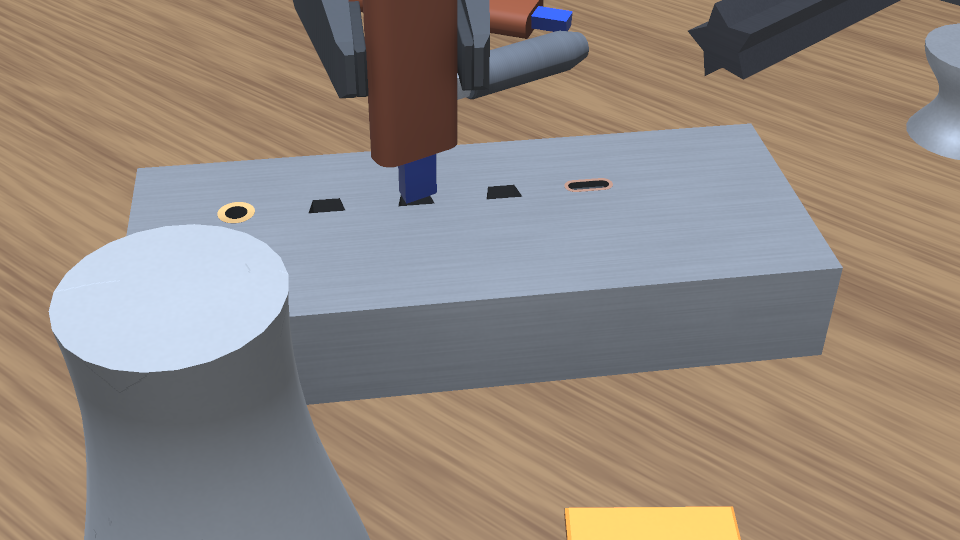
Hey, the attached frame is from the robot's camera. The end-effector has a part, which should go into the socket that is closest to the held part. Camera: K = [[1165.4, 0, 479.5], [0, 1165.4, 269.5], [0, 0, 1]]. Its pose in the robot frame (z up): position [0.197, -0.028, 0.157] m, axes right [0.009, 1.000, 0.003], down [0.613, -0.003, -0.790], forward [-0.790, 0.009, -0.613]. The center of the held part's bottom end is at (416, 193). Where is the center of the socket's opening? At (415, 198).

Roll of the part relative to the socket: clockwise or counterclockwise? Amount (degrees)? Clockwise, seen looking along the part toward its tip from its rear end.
Counterclockwise, 25°
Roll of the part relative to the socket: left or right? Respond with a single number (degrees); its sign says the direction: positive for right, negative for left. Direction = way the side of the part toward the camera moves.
25
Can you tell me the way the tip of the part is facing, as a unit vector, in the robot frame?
[0.00, -0.01, -1.00]
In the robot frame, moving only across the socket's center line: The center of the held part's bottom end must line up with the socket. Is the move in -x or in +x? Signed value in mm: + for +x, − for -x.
-1.2
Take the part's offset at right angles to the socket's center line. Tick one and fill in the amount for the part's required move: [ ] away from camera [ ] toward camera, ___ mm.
Away from camera, 1.2 mm
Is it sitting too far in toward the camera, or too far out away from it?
Too far in toward the camera
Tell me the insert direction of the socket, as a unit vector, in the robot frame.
[0.00, 0.00, -1.00]
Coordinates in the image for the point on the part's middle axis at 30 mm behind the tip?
(412, 60)
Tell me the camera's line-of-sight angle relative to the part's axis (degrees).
56°
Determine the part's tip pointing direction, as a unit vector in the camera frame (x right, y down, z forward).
[-0.01, 0.79, 0.61]
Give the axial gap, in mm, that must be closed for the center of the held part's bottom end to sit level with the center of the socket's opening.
2.0 mm
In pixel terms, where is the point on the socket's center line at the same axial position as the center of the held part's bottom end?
(415, 190)
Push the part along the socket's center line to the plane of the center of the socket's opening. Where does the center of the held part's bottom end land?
(416, 202)
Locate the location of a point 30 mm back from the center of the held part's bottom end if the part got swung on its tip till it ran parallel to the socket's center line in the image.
(411, 60)
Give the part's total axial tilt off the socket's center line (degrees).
0°
